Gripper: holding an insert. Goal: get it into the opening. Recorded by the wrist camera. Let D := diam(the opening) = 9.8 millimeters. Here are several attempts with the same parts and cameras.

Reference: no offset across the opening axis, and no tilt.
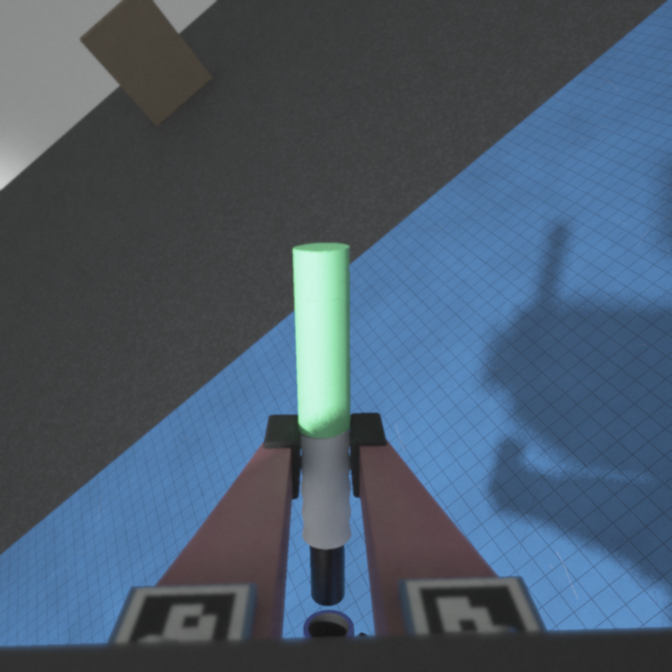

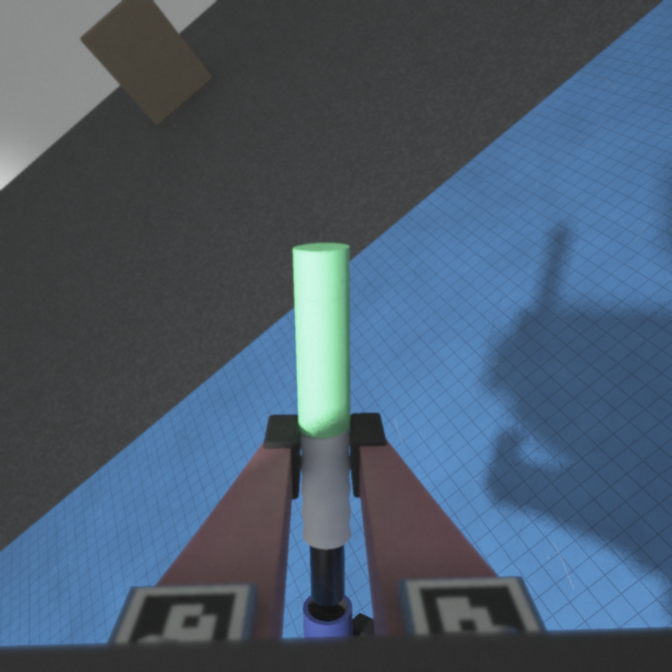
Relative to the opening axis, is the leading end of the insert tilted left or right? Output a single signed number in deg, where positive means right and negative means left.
0

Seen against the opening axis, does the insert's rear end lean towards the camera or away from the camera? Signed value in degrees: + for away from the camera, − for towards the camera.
0

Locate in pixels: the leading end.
[327, 594]

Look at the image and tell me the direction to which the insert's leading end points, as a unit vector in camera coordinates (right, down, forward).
[0.01, 0.96, 0.29]

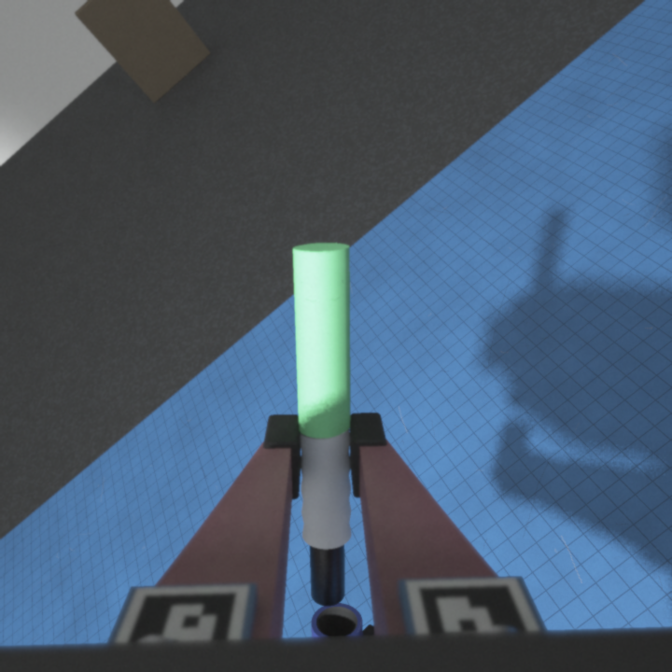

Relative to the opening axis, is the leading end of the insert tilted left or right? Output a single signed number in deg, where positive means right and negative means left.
0

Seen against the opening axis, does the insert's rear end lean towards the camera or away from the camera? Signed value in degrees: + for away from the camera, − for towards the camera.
2

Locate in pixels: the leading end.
[327, 594]

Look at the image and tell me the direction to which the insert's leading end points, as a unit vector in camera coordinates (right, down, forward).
[0.01, 0.96, 0.29]

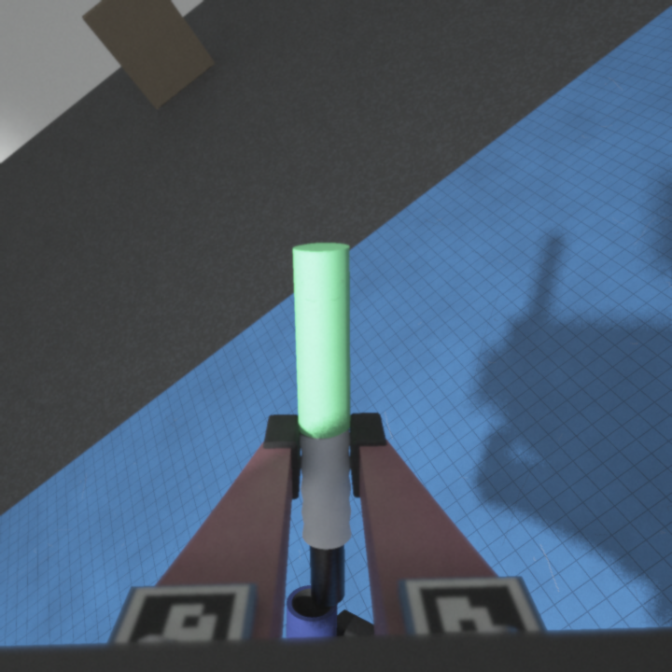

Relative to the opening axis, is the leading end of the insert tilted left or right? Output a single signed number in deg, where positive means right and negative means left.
3

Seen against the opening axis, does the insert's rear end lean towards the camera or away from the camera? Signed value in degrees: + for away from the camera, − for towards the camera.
1

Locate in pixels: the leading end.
[327, 594]

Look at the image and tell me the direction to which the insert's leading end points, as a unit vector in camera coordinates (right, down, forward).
[0.01, 0.96, 0.29]

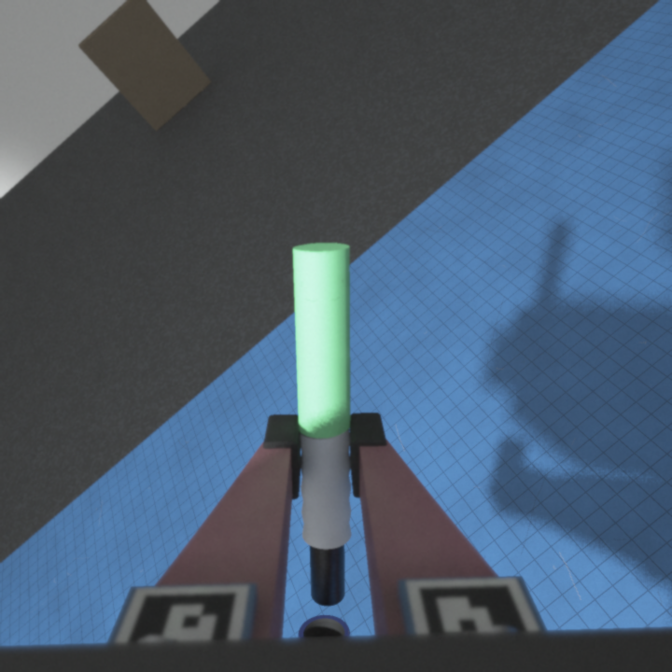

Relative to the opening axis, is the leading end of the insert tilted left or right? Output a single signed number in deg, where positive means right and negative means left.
-1

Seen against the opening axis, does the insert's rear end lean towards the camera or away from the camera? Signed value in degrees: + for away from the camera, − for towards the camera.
0

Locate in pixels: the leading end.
[327, 594]

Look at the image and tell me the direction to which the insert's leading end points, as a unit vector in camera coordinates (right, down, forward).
[0.01, 0.96, 0.29]

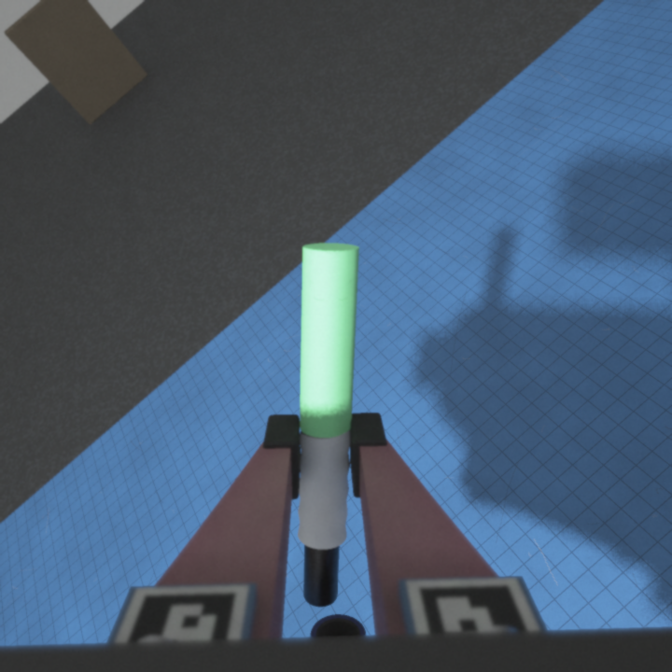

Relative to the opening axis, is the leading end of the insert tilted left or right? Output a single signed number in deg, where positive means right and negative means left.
-3

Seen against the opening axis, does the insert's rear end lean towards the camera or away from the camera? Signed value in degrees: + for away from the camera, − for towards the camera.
0

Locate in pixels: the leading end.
[320, 595]

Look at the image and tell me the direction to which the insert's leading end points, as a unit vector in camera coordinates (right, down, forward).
[-0.03, 0.96, 0.28]

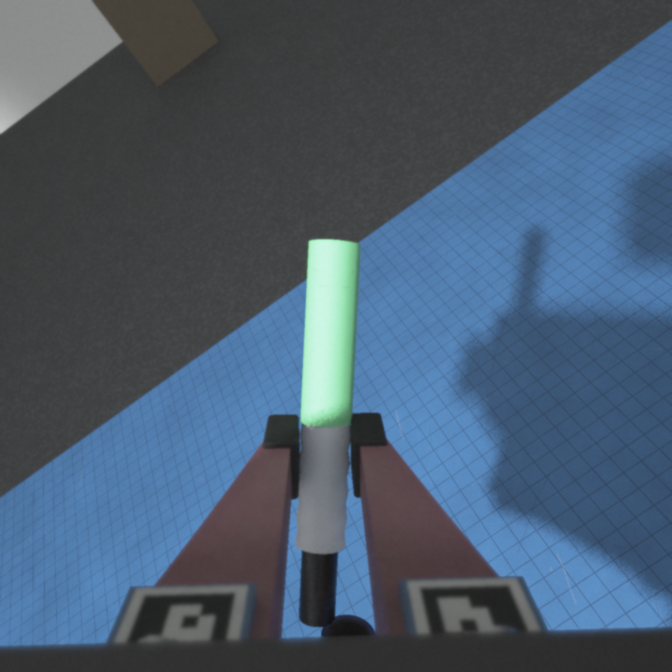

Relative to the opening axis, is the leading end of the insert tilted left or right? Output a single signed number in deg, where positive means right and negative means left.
2

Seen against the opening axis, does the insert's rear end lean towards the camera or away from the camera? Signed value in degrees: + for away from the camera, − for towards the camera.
17

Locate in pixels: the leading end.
[316, 618]

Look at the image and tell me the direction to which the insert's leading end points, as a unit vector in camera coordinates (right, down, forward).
[-0.05, 1.00, 0.04]

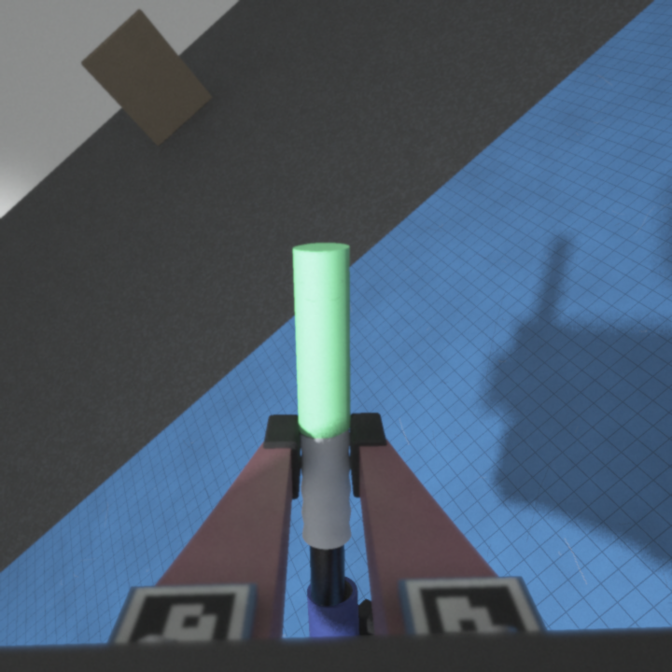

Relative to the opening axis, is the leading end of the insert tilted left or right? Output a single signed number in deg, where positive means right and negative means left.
-1

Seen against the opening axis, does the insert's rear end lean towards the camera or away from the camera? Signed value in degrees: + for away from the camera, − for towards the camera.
-2

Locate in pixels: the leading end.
[327, 594]

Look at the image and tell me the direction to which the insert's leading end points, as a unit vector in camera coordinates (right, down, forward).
[0.01, 0.96, 0.29]
